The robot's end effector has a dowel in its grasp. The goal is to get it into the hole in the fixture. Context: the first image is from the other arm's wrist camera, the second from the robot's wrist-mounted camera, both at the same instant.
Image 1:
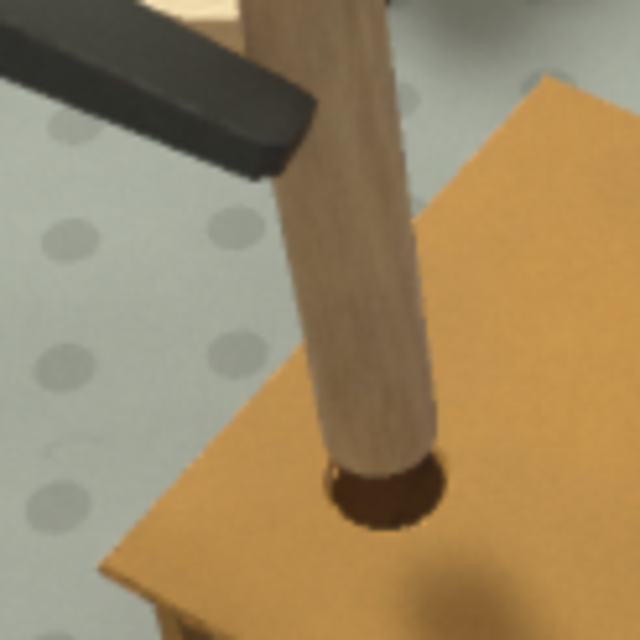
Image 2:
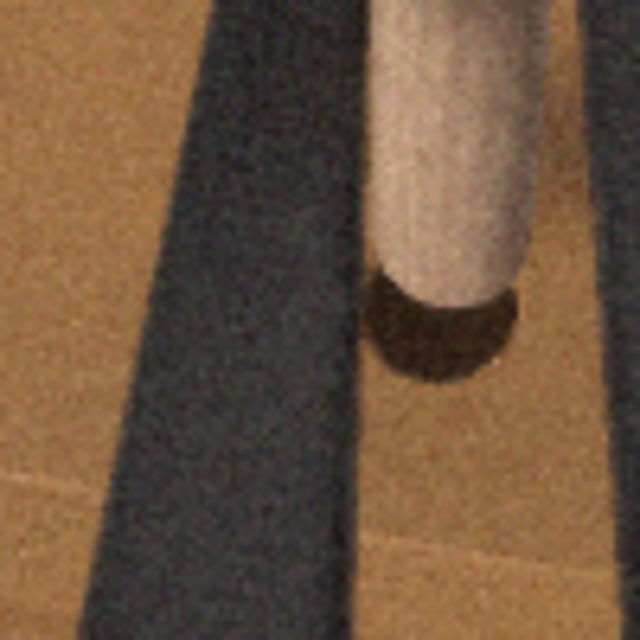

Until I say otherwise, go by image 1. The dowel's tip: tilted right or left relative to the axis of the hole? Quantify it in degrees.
Right, 1.6°

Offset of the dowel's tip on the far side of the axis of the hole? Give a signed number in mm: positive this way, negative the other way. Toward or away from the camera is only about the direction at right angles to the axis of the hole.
-1

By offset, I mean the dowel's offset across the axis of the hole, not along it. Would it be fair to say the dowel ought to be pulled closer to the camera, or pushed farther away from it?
pushed

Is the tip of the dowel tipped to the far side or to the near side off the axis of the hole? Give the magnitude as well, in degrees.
Far side, 1.6°

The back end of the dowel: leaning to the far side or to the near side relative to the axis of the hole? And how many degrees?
Near side, 1.6°
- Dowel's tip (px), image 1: [379, 428]
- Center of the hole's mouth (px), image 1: [387, 480]
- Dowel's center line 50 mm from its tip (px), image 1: [315, 26]
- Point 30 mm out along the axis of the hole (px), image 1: [363, 268]
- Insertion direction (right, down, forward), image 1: [0.02, 0.60, 0.80]
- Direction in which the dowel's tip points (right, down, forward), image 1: [0.04, 0.57, 0.82]
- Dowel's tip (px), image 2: [453, 233]
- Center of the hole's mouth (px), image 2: [440, 301]
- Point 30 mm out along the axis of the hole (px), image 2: [430, 89]
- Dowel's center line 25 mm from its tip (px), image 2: [461, 49]
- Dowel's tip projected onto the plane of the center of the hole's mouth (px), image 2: [455, 295]
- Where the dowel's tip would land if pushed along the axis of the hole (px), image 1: [387, 489]

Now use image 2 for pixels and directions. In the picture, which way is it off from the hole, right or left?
right
